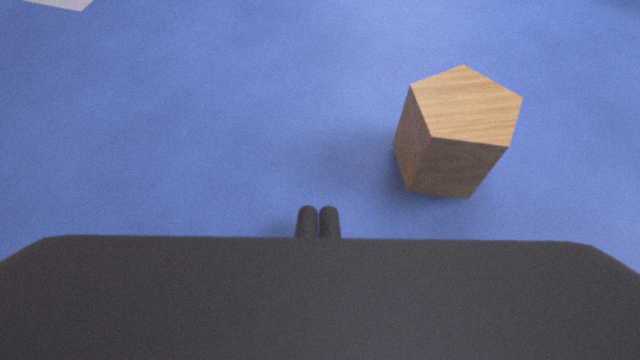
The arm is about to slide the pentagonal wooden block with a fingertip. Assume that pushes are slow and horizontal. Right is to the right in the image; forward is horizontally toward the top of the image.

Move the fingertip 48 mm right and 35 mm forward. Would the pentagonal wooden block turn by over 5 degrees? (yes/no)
yes

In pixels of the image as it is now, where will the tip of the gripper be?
[421, 148]

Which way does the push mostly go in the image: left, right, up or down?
right

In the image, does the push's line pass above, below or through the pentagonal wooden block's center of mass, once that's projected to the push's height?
Above it

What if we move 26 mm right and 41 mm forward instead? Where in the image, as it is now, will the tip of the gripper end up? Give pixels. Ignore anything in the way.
[373, 139]
